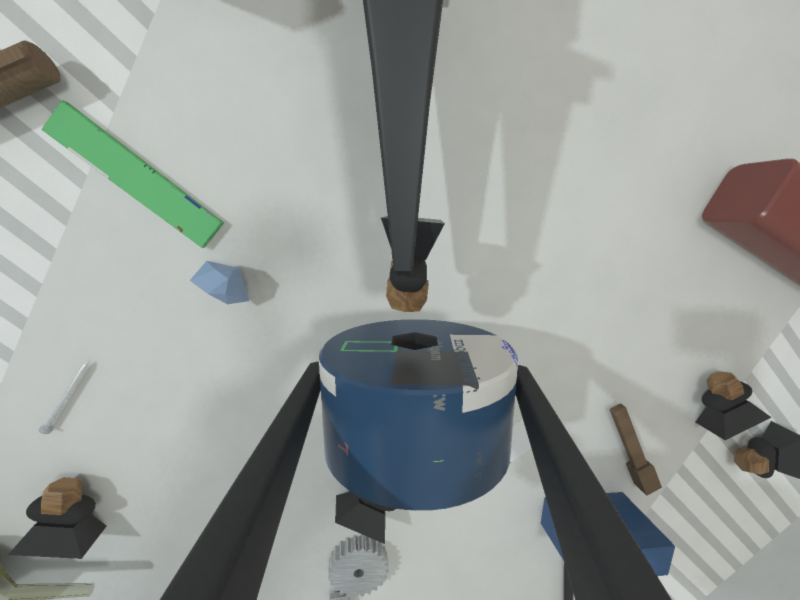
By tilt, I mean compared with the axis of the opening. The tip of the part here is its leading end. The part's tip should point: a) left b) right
b

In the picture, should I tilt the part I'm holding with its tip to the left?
No

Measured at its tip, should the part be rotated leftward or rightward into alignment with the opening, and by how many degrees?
Rightward, 5°

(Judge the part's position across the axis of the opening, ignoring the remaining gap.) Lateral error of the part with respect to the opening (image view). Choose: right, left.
Left

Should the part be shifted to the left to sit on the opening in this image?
No

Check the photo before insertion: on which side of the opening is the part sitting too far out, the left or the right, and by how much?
The left, 4 mm

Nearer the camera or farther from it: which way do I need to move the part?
Nearer the camera.
